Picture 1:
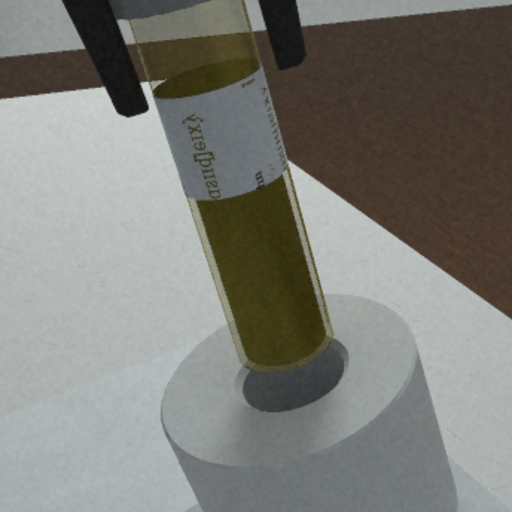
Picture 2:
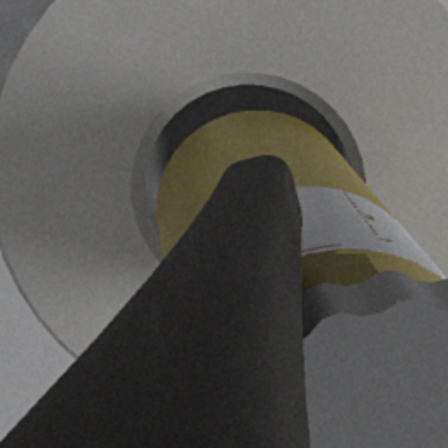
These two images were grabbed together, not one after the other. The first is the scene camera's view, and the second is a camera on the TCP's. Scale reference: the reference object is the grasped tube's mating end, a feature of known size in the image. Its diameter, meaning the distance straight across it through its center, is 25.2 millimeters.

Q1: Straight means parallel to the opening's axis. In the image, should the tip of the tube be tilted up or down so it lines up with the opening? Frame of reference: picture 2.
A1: down
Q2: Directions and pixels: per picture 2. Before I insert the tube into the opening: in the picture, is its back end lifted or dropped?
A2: Dropped
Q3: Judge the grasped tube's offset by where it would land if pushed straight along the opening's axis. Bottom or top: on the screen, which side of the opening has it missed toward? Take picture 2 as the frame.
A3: bottom
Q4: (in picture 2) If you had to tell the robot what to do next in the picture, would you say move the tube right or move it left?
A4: I'd say move it left.
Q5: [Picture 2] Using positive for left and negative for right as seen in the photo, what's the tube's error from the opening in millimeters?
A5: -0.9 mm
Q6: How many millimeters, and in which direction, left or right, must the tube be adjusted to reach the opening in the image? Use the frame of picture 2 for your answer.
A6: 0.9 mm, left
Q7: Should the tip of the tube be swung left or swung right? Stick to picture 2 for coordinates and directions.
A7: It should be swung right.
